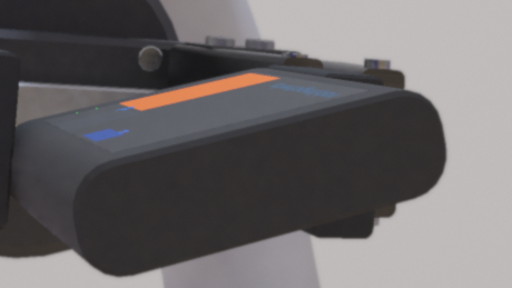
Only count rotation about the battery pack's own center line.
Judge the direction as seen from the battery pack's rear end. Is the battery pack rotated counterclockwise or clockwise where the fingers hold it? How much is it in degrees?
clockwise, 16 degrees

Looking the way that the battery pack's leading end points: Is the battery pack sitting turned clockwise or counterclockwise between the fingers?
clockwise

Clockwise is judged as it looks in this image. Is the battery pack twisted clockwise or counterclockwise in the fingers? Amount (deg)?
counterclockwise, 16 degrees

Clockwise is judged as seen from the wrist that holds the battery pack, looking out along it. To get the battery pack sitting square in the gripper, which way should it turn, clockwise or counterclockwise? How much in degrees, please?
counterclockwise, 16 degrees
